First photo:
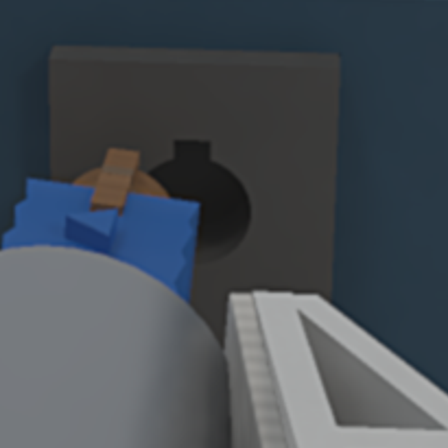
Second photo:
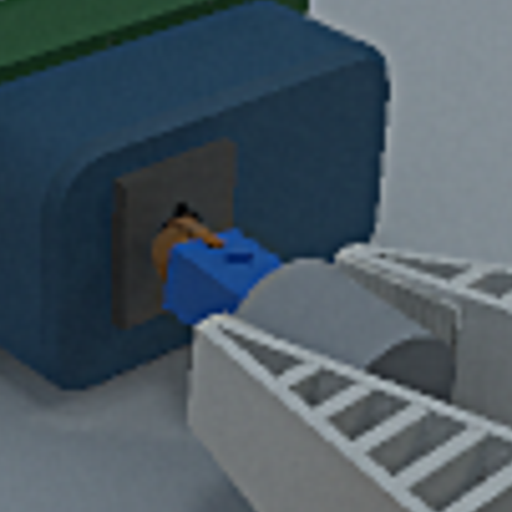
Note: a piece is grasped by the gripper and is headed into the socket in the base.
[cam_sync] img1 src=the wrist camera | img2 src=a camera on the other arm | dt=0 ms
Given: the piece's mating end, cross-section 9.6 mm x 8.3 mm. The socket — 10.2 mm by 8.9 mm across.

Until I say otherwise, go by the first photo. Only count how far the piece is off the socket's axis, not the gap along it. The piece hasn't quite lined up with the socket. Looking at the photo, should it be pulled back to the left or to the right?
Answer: It should be pulled back to the right.
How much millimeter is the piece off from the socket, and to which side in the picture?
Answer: 5.1 mm to the left
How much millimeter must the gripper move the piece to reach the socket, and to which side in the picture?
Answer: 5.1 mm to the right
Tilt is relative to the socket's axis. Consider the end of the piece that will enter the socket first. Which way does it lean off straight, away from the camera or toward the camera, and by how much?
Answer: Toward the camera, 3°
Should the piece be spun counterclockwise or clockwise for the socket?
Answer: Counterclockwise
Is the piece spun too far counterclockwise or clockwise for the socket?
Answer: Clockwise
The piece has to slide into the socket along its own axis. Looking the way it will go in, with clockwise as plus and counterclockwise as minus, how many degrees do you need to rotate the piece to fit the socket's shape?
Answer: -5°
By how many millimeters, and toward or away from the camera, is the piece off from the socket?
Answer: 1.2 mm toward the camera.
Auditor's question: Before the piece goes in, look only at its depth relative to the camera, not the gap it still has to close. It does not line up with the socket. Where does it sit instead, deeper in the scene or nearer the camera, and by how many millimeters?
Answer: Nearer the camera, 1.2 mm
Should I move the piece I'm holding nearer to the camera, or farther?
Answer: I should move it farther.
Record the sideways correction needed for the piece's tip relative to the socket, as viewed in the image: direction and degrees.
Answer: Left, 3°
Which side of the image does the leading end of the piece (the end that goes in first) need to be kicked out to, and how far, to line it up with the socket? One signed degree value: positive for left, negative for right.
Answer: 3°
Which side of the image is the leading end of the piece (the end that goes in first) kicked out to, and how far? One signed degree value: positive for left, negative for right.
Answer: -3°
